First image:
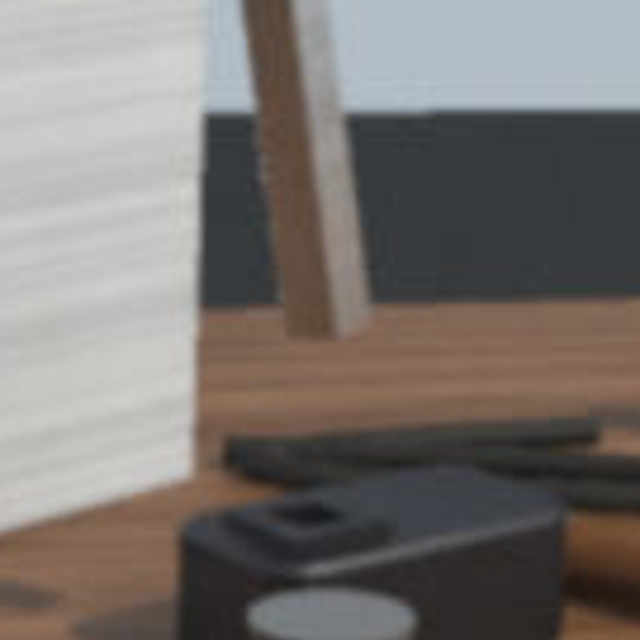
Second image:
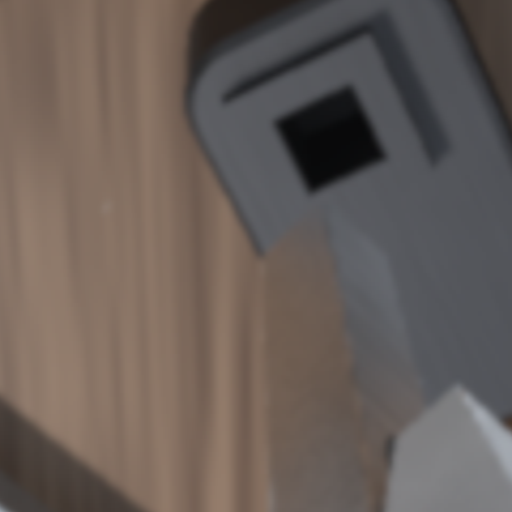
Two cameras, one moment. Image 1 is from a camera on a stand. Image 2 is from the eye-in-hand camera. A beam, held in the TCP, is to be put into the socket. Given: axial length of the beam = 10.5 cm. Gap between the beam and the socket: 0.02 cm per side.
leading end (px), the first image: x=328, y=328
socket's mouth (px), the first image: x=307, y=514
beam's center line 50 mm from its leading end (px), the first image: x=286, y=17
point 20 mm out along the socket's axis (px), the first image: x=311, y=392
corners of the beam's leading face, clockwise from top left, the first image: x=284, y=336, x=319, y=316, x=372, y=319, x=337, y=339
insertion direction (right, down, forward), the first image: [-0.05, 0.98, 0.18]
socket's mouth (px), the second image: x=330, y=139
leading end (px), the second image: x=324, y=260
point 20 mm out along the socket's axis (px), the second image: x=337, y=204
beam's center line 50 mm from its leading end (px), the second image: x=345, y=406
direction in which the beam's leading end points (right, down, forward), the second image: [0.00, -0.40, 0.92]
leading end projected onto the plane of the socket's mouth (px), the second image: x=314, y=155
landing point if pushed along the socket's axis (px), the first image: x=321, y=518

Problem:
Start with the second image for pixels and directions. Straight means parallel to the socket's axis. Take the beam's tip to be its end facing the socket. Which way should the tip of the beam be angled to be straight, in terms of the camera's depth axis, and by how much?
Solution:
Toward the camera, 10°

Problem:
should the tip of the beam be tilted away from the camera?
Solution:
no

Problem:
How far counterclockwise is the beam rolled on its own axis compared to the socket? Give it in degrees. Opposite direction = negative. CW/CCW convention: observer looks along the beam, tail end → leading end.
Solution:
19

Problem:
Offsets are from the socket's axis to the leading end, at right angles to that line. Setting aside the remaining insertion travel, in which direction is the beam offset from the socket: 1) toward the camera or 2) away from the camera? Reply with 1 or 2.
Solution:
2
